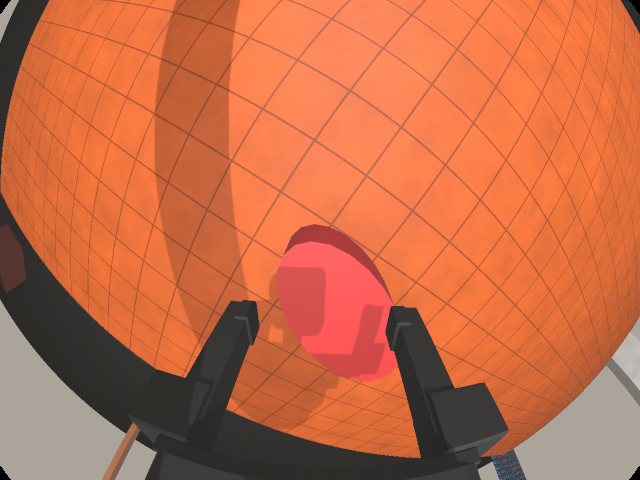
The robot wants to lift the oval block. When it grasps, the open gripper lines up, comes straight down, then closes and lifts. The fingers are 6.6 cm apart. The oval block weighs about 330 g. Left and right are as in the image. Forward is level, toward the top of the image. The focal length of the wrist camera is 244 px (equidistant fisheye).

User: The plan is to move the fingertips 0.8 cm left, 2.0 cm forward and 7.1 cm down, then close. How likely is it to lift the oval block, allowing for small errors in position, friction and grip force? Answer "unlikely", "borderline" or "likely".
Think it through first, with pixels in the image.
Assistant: Open fingertips: (269, 233) and (359, 236)
Their height above the table: 1.5 cm
Way in: clear.
The fingers overlap it by 2.5 cm from their tips.
They meet a corner or a slope.
That's too steep for friction to hold.
Answer: unlikely
